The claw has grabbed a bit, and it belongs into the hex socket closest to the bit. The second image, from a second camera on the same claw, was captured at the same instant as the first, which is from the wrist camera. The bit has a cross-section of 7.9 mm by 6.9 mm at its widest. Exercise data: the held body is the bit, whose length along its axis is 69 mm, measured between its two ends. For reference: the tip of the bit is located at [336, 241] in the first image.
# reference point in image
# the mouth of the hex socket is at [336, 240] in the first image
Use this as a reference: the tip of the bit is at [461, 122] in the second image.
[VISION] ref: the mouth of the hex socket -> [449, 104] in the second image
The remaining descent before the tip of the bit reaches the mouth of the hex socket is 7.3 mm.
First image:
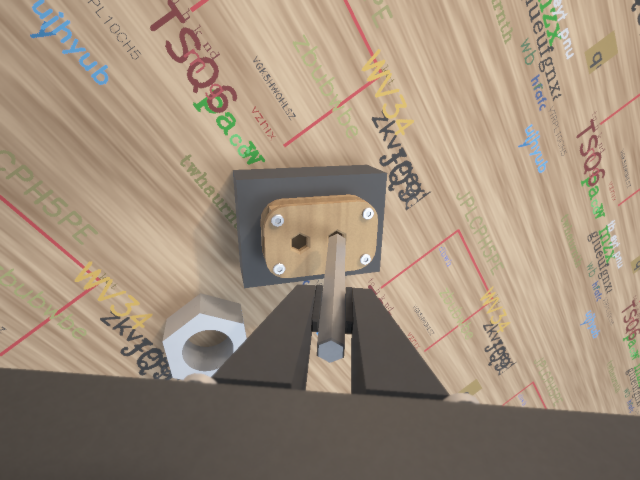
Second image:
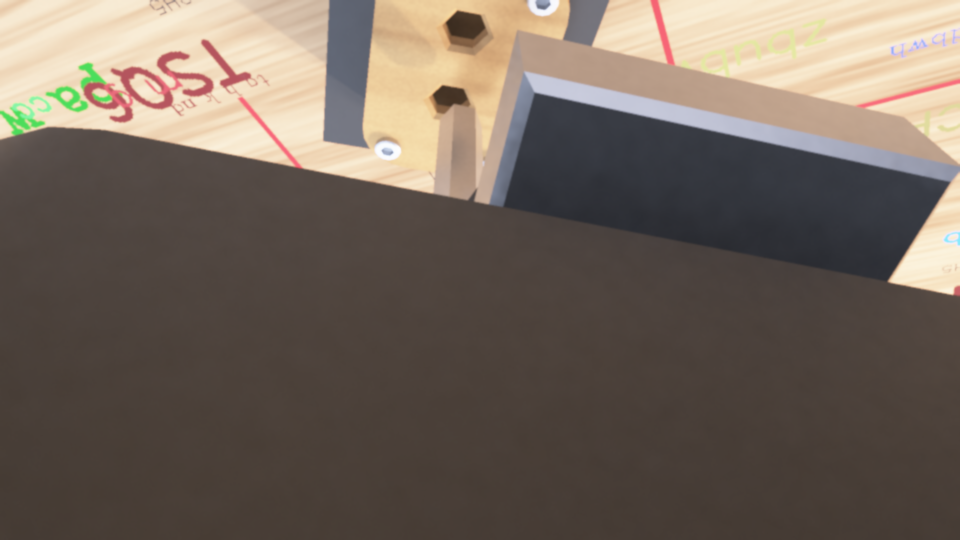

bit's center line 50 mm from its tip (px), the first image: [333, 307]
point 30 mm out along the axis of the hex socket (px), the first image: [362, 268]
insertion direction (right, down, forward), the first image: [-0.27, -0.35, 0.90]
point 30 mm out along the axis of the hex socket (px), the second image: [440, 223]
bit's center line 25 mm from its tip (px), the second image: [459, 185]
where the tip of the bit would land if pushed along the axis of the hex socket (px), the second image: [462, 96]
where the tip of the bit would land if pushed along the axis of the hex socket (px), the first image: [331, 236]
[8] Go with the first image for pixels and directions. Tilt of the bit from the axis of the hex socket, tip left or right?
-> right
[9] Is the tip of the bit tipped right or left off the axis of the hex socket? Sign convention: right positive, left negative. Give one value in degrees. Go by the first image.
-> +19.6
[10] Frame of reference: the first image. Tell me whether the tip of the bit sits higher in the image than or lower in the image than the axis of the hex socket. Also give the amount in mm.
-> higher, 2 mm
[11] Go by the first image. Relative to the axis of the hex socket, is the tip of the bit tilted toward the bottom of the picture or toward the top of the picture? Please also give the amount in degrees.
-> up, 1.5°
